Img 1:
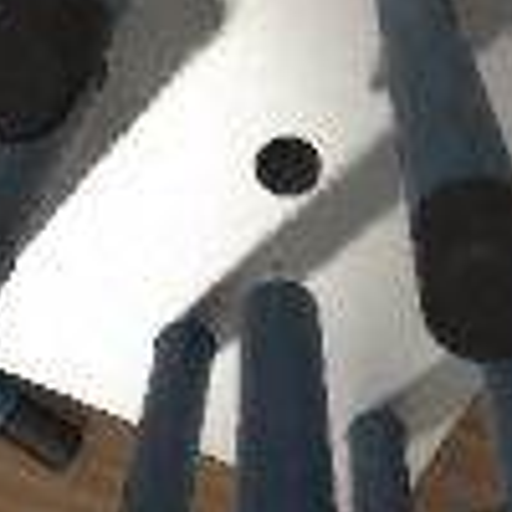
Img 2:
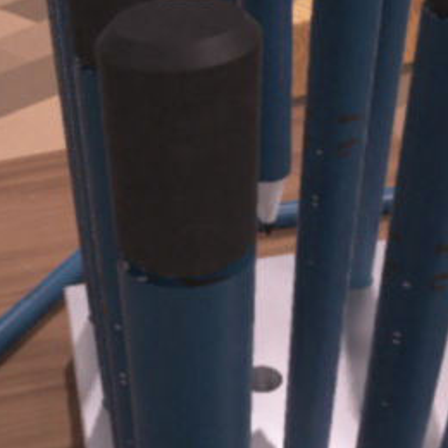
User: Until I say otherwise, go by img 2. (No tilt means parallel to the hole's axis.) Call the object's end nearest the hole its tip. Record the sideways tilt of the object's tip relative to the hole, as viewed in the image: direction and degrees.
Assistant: Right, 2°
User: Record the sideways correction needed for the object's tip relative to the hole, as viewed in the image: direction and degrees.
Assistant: Left, 2°
